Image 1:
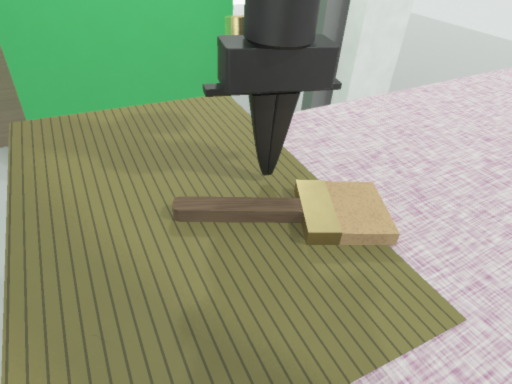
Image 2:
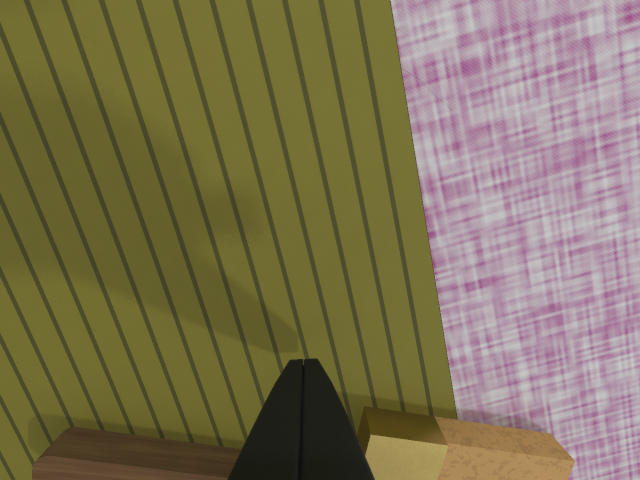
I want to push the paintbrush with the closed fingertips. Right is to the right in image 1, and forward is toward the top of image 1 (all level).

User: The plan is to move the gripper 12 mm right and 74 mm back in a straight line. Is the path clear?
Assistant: No.
